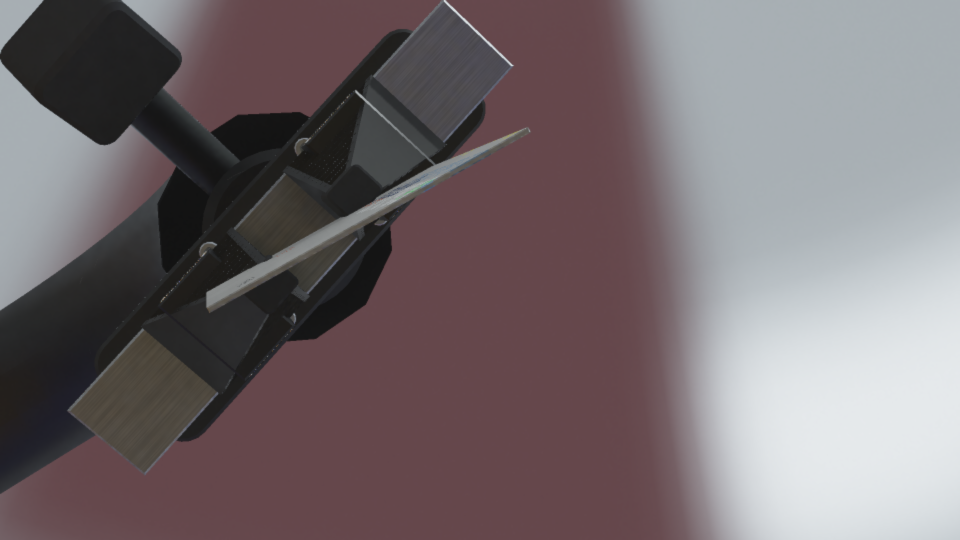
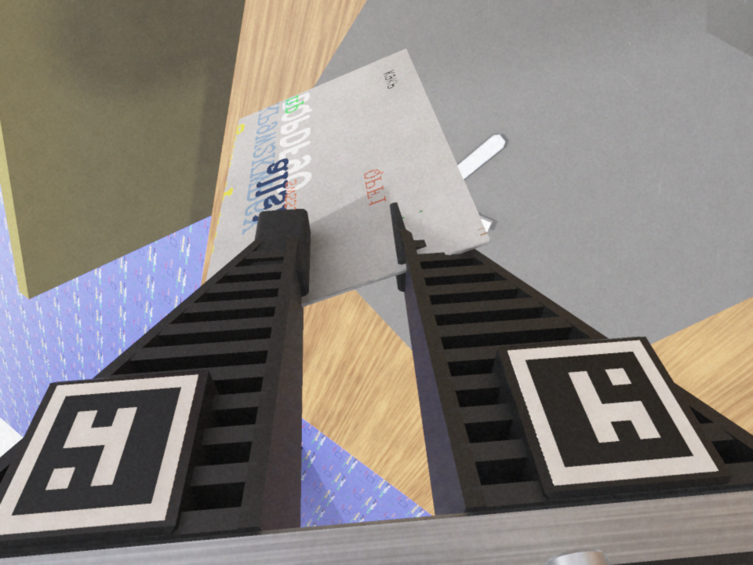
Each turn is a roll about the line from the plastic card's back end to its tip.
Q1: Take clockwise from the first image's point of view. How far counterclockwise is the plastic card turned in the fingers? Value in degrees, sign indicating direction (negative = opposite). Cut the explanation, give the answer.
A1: -19
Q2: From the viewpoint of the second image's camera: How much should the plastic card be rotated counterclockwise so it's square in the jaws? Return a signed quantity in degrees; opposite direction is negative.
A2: -19
